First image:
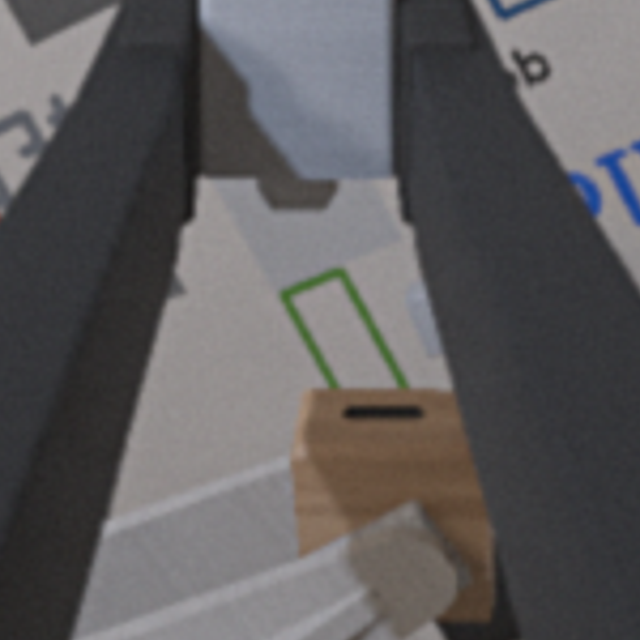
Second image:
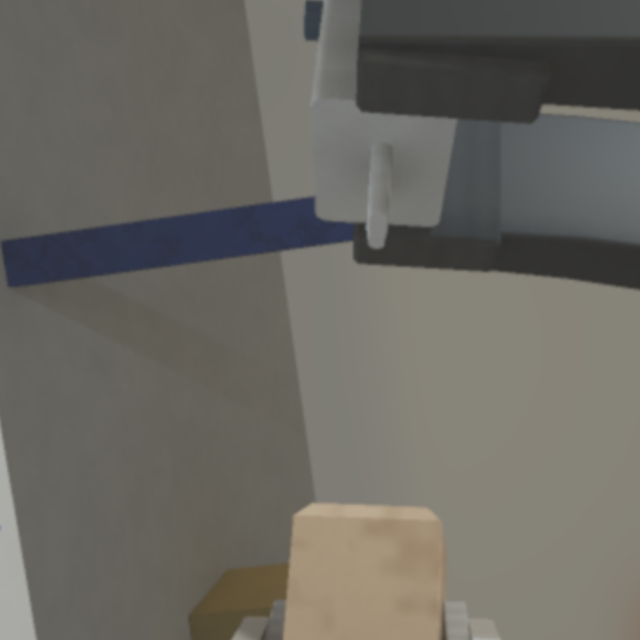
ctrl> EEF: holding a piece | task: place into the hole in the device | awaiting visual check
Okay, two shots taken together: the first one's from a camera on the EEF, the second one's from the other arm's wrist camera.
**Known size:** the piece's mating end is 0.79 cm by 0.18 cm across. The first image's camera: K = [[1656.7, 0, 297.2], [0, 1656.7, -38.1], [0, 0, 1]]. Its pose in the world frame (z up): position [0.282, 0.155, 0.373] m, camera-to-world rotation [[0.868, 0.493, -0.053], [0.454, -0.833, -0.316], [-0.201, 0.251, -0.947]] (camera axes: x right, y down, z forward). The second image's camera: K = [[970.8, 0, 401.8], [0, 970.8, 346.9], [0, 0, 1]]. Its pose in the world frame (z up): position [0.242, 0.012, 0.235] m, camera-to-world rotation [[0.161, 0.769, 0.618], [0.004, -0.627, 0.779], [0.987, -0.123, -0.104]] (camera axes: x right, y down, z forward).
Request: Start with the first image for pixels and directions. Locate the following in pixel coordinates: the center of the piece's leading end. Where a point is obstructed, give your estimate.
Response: (297, 207)
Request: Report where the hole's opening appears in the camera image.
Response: (383, 412)
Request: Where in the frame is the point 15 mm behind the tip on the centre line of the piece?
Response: (297, 68)
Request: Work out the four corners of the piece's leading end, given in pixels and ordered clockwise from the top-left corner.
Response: (268, 203), (326, 203), (327, 210), (268, 210)
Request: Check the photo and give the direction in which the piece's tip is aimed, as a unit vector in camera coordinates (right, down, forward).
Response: [0.00, 0.93, 0.36]
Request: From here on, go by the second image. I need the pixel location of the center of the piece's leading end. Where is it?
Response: (377, 231)
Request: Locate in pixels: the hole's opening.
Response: (373, 522)
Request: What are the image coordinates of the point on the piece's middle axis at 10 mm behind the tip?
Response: (382, 135)
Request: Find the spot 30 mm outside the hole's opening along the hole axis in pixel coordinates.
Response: (392, 206)
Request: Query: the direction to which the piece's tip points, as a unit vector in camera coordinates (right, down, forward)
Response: [-0.04, 0.91, -0.41]
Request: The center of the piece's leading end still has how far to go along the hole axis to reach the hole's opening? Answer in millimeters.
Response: 23.9 mm
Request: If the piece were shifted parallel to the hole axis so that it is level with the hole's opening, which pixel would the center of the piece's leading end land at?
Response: (359, 506)
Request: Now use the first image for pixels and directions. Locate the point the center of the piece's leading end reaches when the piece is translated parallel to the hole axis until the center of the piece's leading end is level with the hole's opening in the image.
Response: (315, 409)
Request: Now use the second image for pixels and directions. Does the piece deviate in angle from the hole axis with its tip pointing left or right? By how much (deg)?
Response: 0 degrees
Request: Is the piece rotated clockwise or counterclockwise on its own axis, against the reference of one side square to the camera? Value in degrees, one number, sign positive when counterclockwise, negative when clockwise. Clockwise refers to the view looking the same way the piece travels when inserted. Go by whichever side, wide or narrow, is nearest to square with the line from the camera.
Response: 0
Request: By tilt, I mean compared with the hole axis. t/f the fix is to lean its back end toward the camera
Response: true
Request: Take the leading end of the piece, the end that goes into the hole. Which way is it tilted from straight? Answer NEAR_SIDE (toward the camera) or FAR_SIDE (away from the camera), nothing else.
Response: NEAR_SIDE
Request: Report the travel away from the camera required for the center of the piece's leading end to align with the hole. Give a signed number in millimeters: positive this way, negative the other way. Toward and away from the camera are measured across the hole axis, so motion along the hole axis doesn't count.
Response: 7.0
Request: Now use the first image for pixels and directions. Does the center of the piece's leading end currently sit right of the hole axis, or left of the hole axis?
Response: left
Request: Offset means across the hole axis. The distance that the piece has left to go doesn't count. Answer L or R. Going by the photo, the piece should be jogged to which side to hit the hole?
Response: R
